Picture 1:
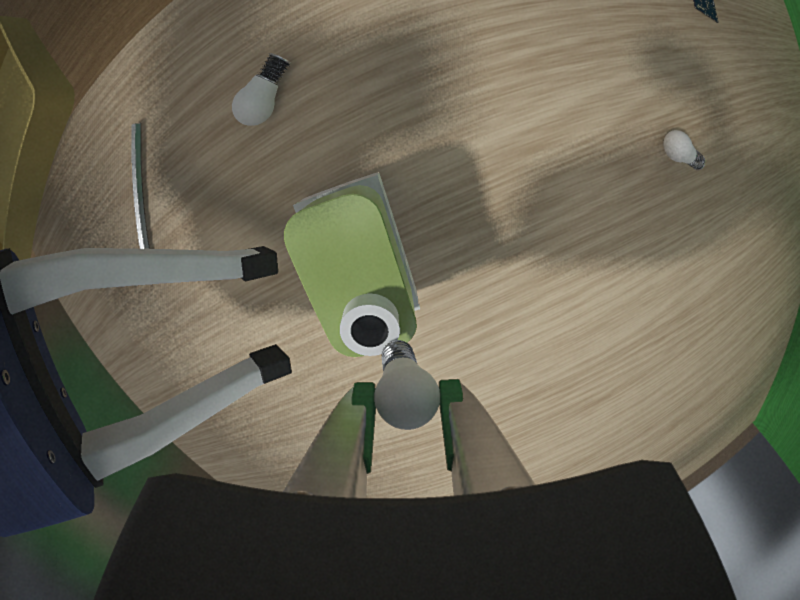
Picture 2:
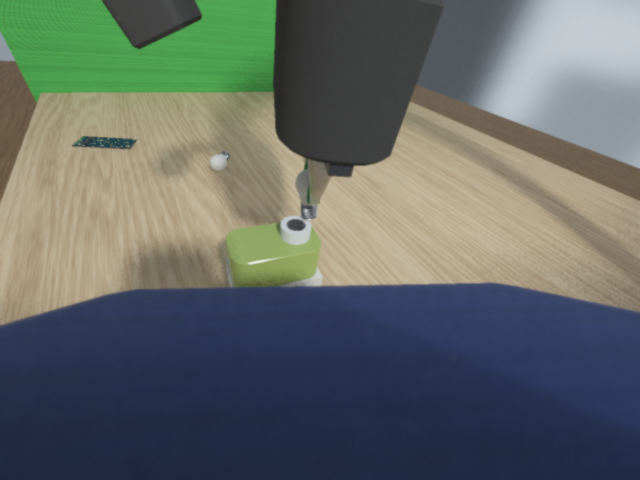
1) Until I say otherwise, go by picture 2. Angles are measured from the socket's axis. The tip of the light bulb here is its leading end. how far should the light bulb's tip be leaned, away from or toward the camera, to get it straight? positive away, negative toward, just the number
+5.0°
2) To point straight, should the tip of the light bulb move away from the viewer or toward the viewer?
away
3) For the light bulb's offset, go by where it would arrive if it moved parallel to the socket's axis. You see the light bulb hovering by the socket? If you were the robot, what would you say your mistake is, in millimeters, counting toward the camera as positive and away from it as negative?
-11 mm
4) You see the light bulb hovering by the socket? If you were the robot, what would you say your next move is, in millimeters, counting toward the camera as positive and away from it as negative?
+11 mm
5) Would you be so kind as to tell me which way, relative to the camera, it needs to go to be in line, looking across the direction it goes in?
Toward the camera
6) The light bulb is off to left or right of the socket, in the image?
Right
